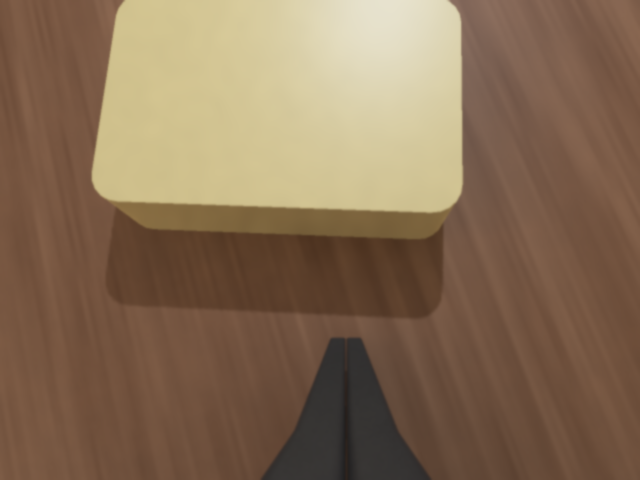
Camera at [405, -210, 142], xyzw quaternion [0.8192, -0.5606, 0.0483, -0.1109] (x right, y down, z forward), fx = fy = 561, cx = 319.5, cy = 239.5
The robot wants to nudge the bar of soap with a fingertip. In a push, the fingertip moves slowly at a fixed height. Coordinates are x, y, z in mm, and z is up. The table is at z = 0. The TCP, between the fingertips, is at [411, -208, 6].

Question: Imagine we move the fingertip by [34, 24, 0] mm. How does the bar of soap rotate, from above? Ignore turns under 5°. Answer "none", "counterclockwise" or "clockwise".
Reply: none
